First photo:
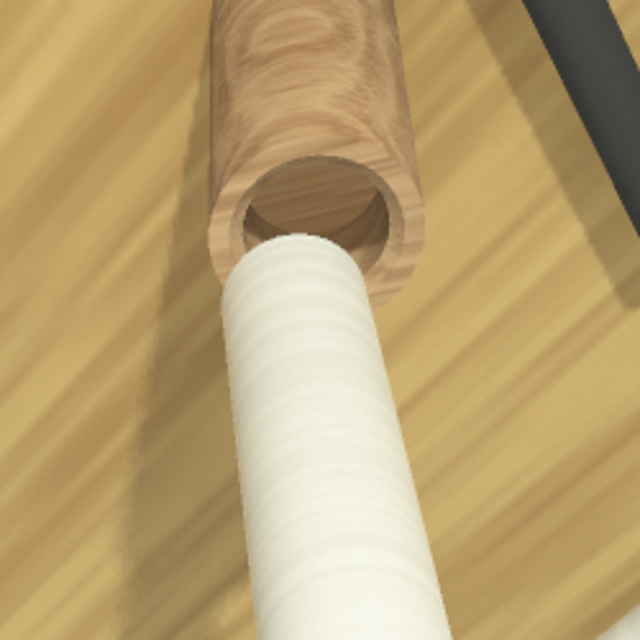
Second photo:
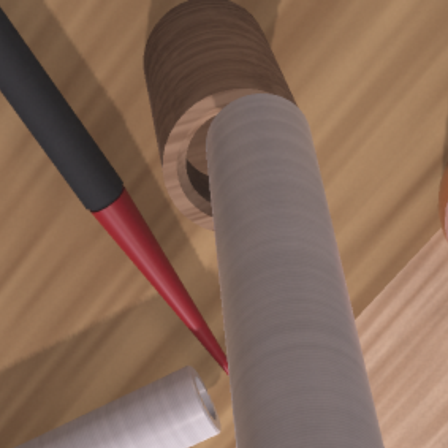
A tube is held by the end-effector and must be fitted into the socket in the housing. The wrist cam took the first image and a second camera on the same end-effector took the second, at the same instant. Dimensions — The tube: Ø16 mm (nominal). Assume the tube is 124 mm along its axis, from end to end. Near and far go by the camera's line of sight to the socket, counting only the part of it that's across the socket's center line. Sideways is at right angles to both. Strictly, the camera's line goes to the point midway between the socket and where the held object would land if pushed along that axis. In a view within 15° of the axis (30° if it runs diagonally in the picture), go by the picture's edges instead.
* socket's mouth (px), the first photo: (316, 236)
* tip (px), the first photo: (293, 303)
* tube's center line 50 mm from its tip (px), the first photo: (337, 552)
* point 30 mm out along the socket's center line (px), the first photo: (326, 397)
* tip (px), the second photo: (258, 143)
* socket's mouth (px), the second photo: (238, 163)
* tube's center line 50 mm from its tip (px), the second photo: (289, 331)
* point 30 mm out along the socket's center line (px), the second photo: (263, 242)
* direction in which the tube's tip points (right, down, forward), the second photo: [0.00, -0.65, 0.76]
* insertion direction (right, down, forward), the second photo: [-0.04, -0.55, 0.83]
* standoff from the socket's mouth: 5.2 mm
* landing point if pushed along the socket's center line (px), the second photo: (254, 131)
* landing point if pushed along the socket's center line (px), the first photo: (292, 277)
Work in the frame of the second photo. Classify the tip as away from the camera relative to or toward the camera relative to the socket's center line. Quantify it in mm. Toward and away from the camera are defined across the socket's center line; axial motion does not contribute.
toward, 4.0 mm
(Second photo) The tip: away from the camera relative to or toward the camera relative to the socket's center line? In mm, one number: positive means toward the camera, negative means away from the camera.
4.0
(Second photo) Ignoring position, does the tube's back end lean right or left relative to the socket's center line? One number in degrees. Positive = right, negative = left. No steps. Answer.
-5
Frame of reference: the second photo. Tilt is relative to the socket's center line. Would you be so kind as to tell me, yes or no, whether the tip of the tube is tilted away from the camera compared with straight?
No
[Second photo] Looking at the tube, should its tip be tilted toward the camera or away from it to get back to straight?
away
